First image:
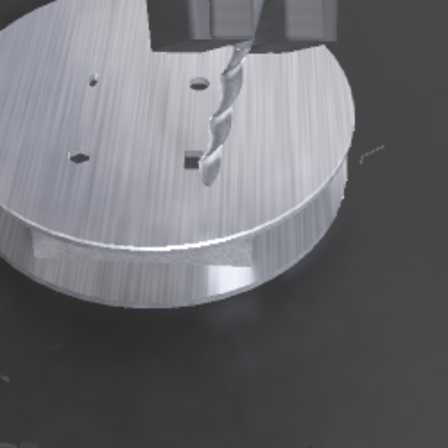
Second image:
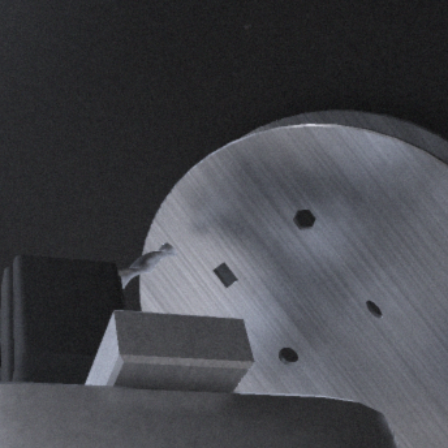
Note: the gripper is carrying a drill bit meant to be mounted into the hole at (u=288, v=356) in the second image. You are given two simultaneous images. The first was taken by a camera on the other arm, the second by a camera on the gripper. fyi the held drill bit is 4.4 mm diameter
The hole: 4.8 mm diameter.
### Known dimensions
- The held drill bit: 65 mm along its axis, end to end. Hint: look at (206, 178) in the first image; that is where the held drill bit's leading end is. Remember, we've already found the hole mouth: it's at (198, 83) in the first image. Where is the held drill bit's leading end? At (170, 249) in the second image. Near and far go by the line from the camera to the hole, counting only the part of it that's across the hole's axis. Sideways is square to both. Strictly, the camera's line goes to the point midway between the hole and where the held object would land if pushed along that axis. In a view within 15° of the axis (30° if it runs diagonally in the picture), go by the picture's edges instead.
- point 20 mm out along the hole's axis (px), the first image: (200, 12)
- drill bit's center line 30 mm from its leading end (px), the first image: (233, 66)
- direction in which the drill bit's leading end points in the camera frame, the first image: [-0.14, 0.71, 0.68]
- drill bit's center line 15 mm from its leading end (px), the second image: (132, 272)
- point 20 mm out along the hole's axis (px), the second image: (259, 396)
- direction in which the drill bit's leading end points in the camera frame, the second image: [0.65, -0.41, 0.65]
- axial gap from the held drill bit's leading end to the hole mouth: 8 mm
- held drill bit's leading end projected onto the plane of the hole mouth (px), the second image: (184, 239)
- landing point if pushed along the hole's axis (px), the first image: (205, 205)
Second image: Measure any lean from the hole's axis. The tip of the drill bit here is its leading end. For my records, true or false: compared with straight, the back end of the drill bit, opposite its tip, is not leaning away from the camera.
False
